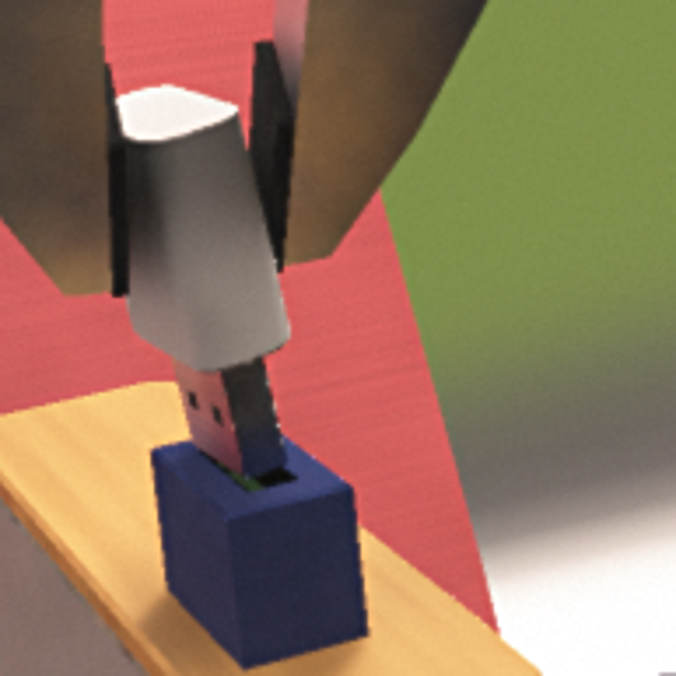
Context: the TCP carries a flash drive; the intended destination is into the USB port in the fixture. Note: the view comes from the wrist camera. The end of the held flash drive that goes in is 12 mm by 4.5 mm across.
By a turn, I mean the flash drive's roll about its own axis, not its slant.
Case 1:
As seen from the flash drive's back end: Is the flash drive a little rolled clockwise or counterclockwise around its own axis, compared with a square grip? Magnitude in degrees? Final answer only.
counterclockwise, 17°

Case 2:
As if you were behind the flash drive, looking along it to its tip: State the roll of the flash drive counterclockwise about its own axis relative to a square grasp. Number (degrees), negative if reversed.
17

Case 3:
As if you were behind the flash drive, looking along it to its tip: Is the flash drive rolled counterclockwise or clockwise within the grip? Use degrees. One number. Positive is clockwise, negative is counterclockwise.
-17

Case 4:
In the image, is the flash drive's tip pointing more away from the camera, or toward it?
away

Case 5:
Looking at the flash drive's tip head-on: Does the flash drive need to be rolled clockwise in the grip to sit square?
no
